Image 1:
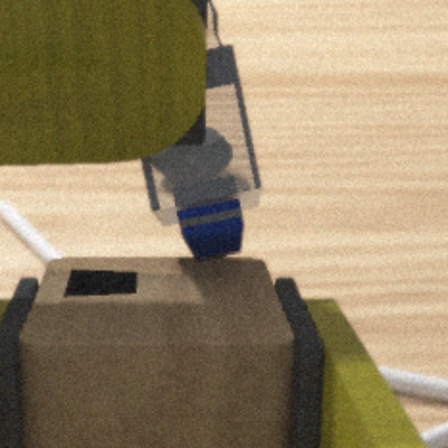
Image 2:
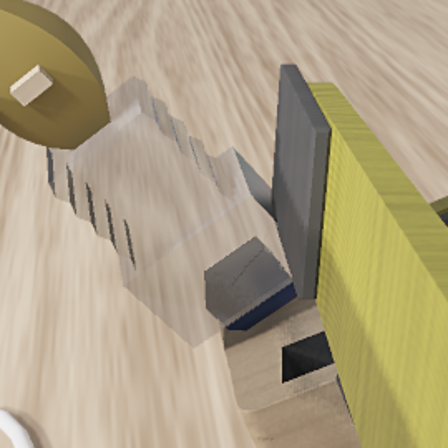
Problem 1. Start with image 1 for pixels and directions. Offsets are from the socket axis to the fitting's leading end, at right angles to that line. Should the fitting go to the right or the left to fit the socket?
It should go to the left.

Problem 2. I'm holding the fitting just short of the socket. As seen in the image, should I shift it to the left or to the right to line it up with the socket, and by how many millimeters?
To the left, 15.1 mm

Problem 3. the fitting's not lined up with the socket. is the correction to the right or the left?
to the left

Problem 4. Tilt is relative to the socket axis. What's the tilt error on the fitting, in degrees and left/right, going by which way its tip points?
11.7° right

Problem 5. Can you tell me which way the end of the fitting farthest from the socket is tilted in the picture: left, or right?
Left

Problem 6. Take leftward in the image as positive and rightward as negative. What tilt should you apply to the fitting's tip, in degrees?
11.7°

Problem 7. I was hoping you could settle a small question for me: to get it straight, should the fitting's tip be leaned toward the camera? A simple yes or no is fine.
No

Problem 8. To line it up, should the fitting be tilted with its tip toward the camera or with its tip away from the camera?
Tilt it 16.8° with its tip away from the camera.

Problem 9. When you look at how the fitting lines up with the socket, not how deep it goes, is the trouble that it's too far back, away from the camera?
Yes

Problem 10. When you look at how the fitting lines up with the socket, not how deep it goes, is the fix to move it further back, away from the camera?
No
